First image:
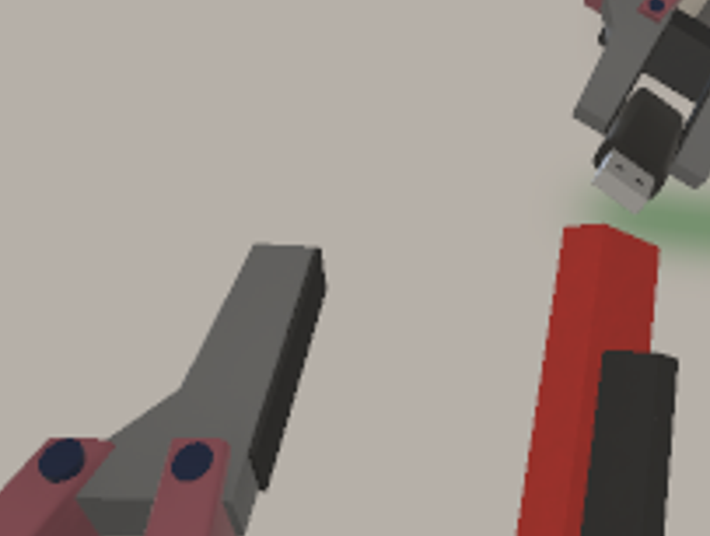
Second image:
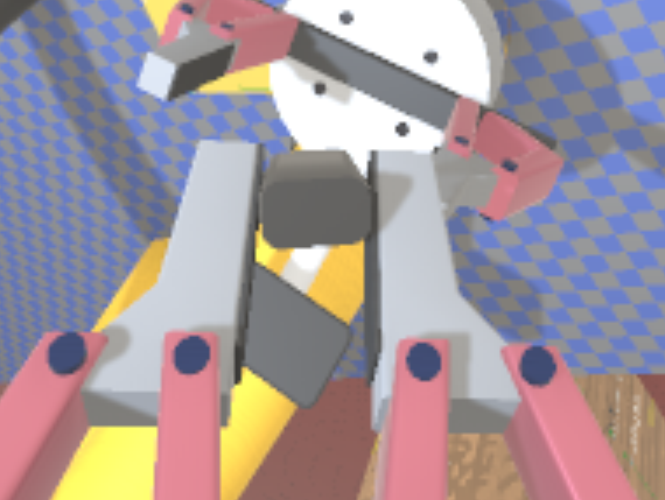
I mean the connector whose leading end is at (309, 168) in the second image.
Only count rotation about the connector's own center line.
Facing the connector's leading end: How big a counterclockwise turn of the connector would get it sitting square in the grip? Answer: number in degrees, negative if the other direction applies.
6

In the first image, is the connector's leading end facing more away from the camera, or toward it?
toward
